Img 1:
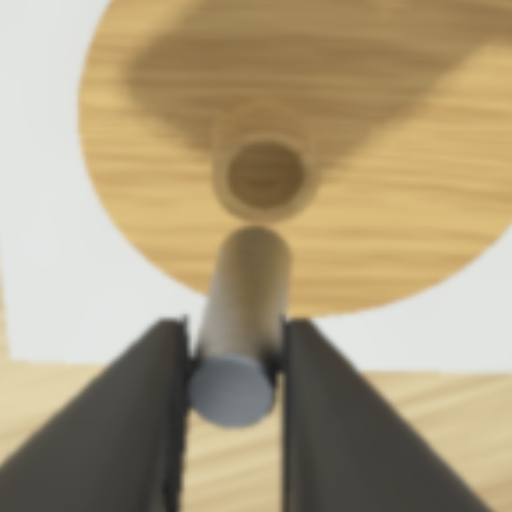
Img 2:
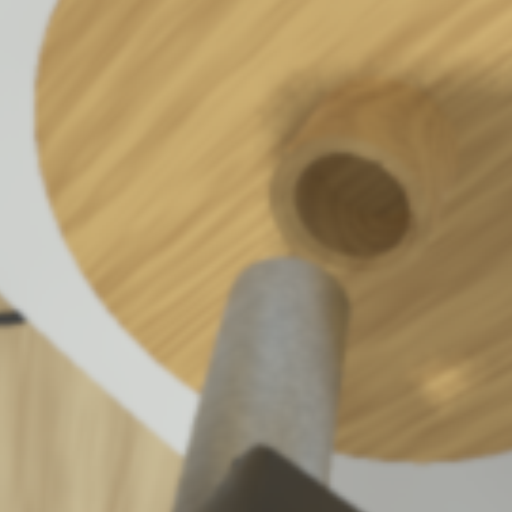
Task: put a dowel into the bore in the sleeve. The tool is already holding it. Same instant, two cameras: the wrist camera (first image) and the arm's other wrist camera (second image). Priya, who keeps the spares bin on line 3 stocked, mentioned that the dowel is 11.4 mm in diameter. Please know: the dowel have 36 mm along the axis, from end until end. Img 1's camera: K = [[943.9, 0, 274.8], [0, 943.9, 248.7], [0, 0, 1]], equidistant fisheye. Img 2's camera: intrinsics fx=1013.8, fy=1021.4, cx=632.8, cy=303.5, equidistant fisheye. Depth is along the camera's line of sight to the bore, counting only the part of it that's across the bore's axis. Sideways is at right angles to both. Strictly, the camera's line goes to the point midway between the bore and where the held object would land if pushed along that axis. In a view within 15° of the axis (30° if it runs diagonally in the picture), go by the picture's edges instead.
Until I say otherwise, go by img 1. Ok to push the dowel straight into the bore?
Not yet. Tilt the dowel's rear end 7.0° right and 9.1° farther from the camera, pivoting on its leading end. Move the dowel 2.9 mm right and 1.4 mm closer to the camera. Then slide it straight in.

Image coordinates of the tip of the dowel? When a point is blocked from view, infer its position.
(255, 257)

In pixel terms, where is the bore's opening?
(266, 179)

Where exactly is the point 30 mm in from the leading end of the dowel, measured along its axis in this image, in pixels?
(235, 368)

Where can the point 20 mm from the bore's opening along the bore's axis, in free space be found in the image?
(273, 248)

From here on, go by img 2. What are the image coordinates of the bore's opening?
(348, 212)

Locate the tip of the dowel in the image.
(289, 304)

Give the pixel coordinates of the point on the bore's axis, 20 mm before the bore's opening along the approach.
(286, 330)

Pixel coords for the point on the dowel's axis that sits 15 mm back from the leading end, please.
(265, 423)

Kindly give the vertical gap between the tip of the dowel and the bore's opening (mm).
19.9 mm

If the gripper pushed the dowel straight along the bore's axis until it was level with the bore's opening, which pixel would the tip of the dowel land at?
(352, 188)

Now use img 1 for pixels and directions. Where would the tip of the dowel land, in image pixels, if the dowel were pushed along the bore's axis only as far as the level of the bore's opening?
(249, 188)
